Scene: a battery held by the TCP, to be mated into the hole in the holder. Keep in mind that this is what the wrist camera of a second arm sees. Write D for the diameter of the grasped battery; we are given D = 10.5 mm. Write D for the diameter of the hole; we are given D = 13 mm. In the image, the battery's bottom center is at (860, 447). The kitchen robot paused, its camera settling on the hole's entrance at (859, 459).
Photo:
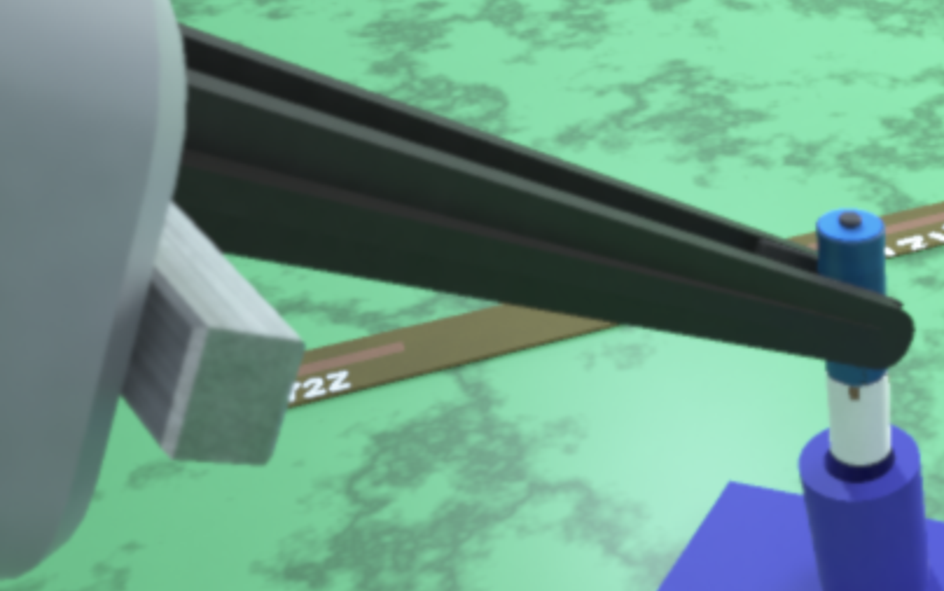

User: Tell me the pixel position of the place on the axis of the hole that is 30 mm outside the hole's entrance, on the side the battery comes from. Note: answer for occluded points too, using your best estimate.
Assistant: (840, 321)
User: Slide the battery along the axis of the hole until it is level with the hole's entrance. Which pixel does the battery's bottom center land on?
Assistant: (862, 459)
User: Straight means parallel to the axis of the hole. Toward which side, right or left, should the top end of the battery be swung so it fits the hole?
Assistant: left
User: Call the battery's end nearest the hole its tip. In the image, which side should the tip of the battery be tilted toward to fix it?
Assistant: Right
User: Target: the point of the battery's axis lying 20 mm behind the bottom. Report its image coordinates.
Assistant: (856, 354)
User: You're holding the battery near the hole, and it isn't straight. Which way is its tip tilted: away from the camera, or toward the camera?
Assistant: toward
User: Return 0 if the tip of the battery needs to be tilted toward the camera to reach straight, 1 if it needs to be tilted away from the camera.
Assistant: 1
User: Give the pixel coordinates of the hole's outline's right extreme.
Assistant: (895, 455)
